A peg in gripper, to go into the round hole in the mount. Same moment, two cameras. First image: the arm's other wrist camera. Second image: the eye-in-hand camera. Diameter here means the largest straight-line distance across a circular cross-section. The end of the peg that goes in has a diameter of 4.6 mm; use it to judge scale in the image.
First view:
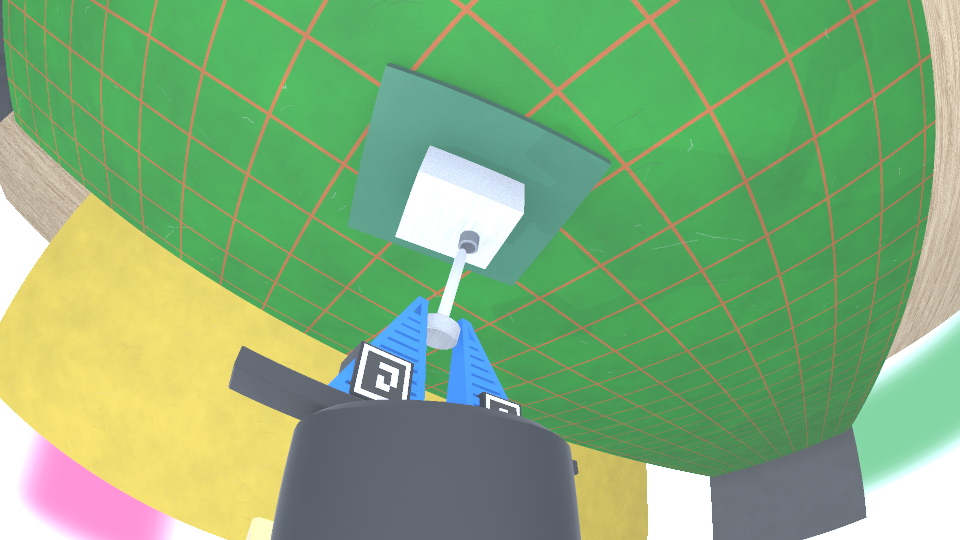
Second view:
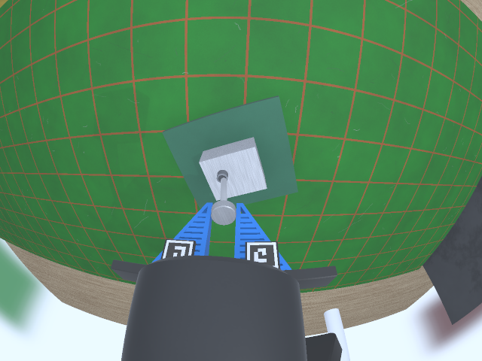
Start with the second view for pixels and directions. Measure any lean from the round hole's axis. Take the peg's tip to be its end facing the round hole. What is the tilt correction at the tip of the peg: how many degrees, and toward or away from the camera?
3° toward the camera
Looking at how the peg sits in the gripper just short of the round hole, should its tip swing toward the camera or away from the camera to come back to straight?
Its tip should swing 3° toward the camera.
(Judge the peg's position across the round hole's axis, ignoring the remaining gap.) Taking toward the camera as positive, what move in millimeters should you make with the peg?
-1.4 mm
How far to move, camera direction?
1.4 mm away from the camera.
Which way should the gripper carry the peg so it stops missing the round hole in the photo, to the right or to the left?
It should carry it to the left.
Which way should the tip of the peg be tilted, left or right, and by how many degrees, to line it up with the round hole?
Right, 3 degrees
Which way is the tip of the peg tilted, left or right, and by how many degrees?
Left, 3 degrees
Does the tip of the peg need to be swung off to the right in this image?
Yes.
